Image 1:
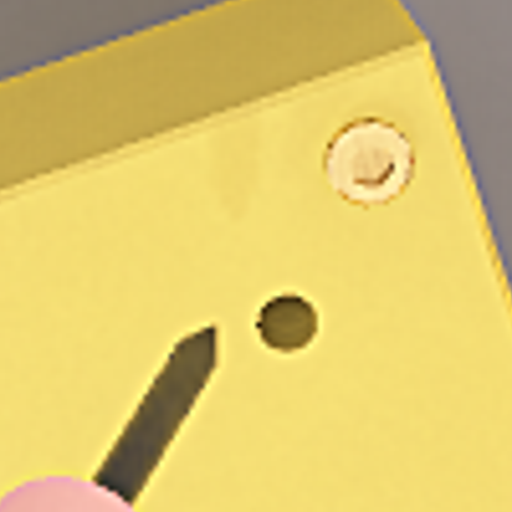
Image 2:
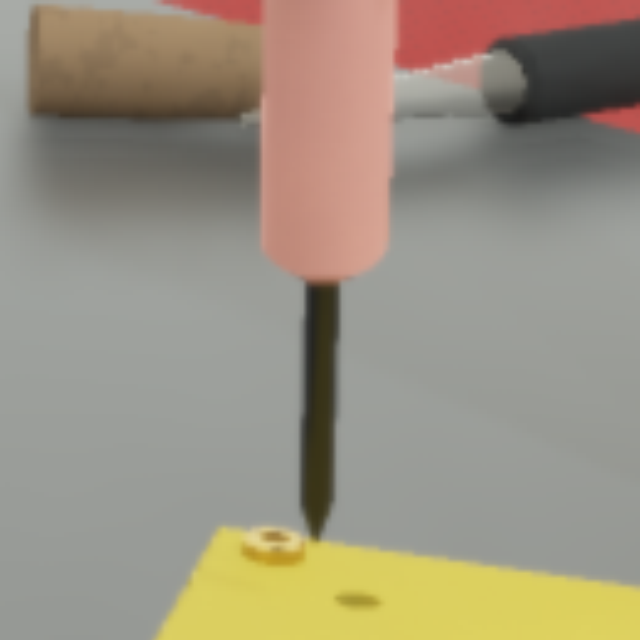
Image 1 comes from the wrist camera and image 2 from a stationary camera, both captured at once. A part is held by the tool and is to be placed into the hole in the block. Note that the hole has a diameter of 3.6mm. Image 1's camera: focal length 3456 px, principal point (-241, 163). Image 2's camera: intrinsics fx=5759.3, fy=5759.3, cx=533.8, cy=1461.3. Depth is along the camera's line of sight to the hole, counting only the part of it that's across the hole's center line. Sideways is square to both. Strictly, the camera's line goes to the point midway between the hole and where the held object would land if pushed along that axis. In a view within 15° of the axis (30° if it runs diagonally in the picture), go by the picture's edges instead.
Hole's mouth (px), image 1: (287, 323)
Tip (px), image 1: (213, 327)
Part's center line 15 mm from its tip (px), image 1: (143, 441)
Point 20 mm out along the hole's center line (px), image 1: (334, 439)
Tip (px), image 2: (315, 542)
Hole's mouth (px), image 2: (358, 600)
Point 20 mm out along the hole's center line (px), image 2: (382, 351)
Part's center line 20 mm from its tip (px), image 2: (321, 334)
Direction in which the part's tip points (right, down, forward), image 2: [-0.05, 0.65, 0.76]
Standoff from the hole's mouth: 5.6 mm
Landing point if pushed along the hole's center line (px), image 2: (308, 611)
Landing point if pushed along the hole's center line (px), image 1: (203, 298)
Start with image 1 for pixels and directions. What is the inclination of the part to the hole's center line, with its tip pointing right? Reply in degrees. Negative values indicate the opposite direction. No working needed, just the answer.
22
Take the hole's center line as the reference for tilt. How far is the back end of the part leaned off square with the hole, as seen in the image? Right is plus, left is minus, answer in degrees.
-22°
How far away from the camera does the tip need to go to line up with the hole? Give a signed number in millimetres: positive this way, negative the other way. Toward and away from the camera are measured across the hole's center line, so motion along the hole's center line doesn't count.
3.3
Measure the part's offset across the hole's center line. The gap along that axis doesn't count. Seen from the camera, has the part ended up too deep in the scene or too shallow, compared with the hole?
Too shallow
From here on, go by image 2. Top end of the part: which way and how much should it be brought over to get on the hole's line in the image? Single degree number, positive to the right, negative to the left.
3°
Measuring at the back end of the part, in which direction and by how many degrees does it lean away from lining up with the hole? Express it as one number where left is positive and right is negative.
+3°
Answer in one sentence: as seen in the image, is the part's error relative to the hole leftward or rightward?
Its error is leftward.
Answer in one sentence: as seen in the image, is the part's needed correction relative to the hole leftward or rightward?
Its needed correction is rightward.
